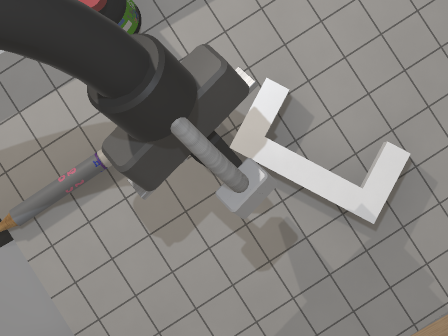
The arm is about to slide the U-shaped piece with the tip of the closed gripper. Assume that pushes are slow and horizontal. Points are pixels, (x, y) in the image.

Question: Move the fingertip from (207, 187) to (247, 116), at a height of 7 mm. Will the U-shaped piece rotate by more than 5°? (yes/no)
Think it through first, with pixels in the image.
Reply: In the image, it goes mostly up.
The center of mass is at (314, 160).
The push's line passes left of the center of mass.
Pushing up, left of the center of mass, turns it clockwise.
Answer: yes
